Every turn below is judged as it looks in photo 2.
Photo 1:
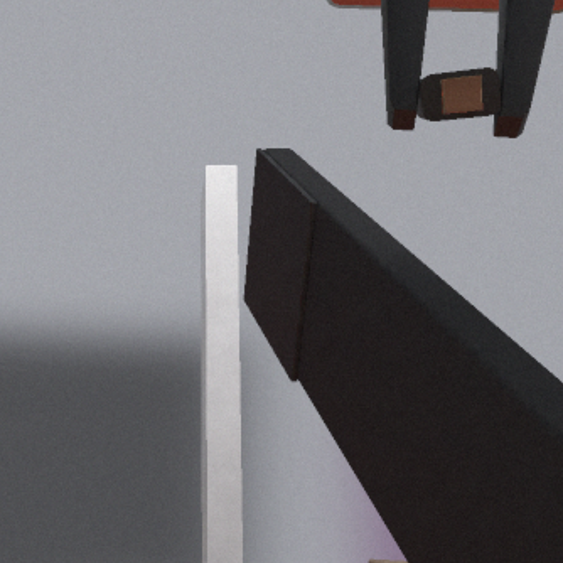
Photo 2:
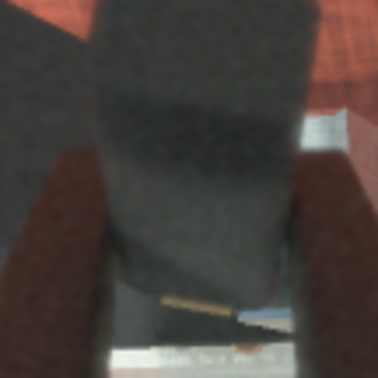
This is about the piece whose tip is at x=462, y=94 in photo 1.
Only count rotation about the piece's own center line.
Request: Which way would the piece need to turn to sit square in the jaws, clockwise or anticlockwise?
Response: anticlockwise
